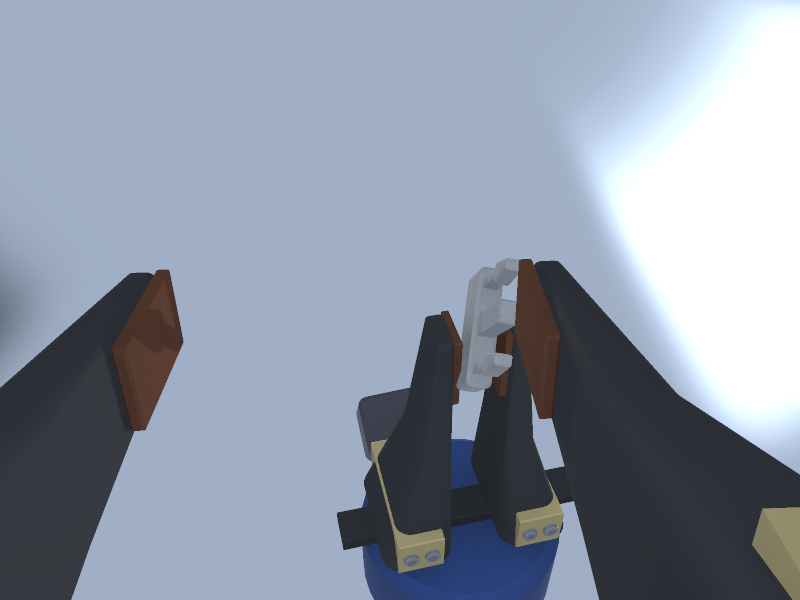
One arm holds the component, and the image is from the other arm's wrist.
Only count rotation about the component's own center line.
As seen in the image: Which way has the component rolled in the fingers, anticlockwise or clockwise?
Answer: clockwise
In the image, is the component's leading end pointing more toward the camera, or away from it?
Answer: toward
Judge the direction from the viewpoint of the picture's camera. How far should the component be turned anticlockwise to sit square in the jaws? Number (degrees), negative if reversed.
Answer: 19
